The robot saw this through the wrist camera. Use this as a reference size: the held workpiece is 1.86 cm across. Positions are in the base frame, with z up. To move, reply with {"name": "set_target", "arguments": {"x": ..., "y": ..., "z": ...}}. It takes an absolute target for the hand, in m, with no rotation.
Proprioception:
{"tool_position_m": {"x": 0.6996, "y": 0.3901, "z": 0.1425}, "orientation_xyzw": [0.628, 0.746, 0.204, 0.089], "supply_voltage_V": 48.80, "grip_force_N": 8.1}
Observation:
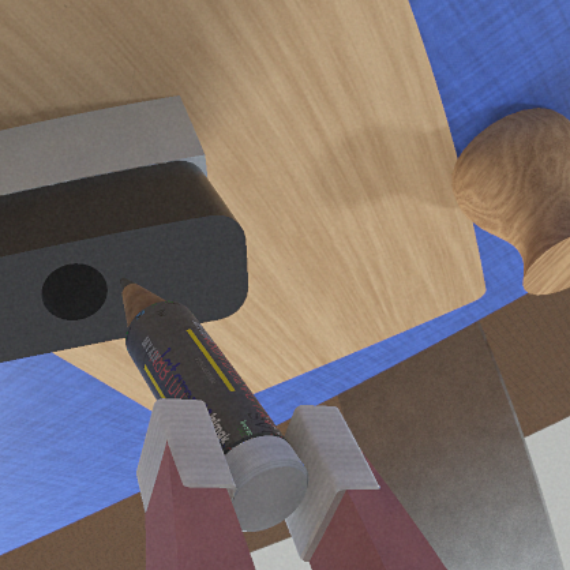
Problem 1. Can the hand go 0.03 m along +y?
{"name": "set_target", "arguments": {"x": 0.6996, "y": 0.4201, "z": 0.1425}}
